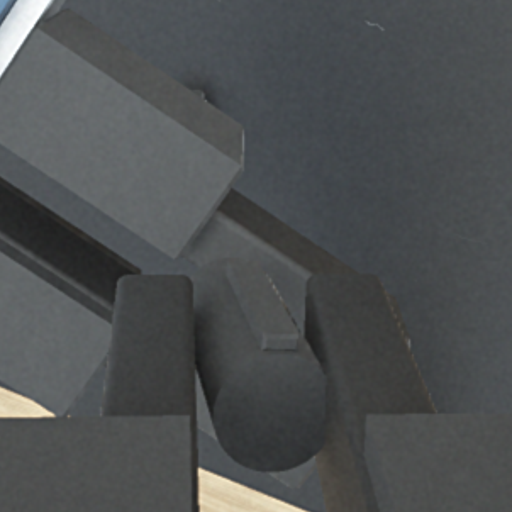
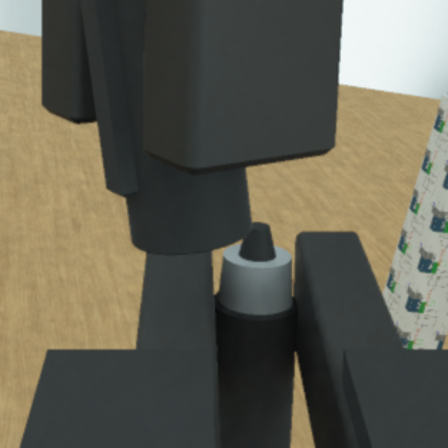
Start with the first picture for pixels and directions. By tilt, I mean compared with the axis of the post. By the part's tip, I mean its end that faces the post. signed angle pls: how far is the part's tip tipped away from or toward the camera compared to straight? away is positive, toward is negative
+5°

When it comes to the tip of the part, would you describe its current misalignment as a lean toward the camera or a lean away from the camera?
Away

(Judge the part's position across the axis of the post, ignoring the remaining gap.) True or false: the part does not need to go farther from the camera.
False

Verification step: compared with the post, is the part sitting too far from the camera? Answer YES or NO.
NO

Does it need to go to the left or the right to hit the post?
right

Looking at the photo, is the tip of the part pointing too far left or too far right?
It's pointing too far left.
